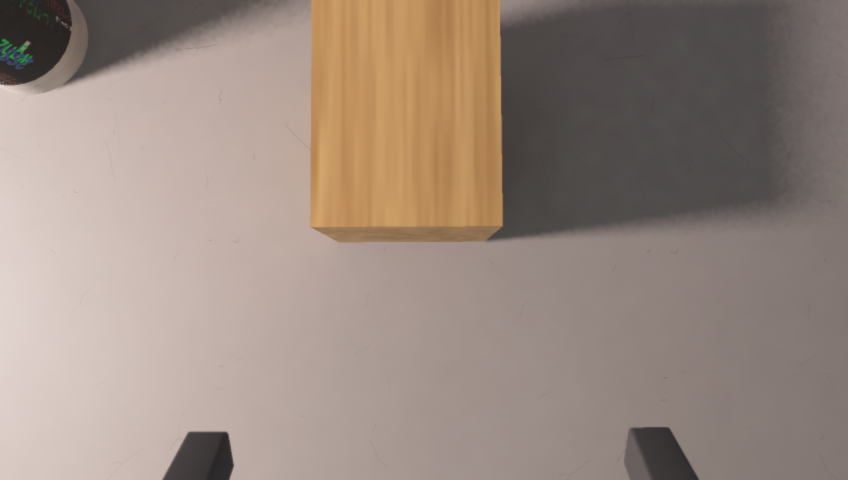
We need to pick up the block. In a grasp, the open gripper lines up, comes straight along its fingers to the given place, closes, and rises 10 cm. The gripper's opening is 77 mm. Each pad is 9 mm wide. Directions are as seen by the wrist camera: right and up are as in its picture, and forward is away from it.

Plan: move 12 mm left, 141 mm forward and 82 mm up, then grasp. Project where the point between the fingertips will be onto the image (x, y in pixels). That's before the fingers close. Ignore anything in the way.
(396, 134)

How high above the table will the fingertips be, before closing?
38 mm

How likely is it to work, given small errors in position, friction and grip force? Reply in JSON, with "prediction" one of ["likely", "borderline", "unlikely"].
{"prediction": "borderline"}

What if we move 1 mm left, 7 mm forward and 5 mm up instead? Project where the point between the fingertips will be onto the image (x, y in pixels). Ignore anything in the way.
(421, 413)

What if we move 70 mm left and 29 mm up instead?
(69, 297)

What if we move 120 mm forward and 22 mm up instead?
(426, 290)

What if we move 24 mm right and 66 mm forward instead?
(509, 380)

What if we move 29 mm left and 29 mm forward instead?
(304, 412)

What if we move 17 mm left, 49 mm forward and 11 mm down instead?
(362, 434)
